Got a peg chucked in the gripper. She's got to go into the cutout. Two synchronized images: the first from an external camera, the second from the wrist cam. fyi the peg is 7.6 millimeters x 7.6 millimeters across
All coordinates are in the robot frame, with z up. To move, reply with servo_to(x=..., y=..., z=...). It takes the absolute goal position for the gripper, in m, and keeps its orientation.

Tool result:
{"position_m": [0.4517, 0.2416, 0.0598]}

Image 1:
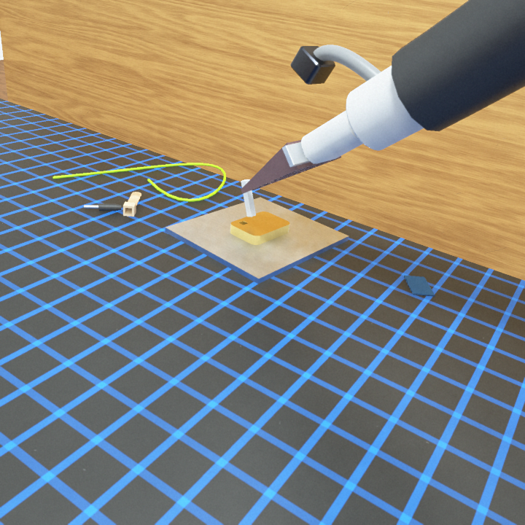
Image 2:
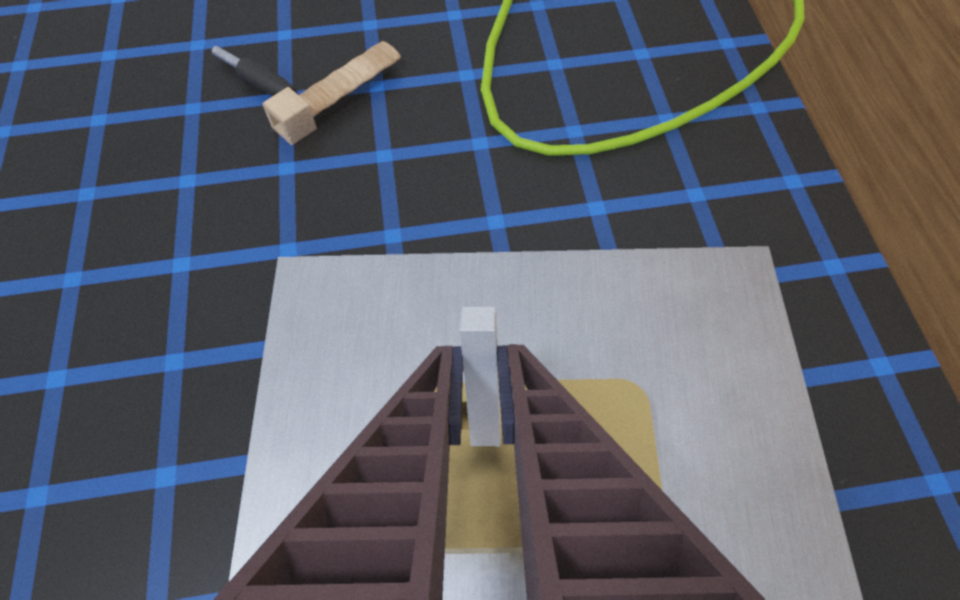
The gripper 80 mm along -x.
servo_to(x=0.3717, y=0.2416, z=0.0598)
